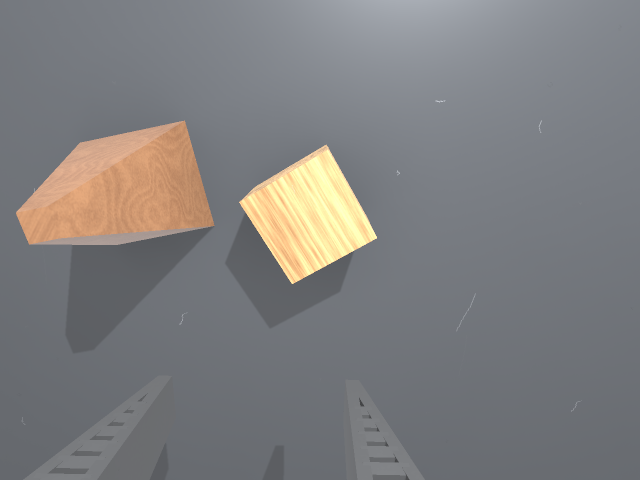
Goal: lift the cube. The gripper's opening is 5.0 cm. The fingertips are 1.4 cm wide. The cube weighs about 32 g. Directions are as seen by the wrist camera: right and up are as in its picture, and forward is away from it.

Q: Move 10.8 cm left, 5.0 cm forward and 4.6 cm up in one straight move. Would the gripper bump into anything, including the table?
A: Yes
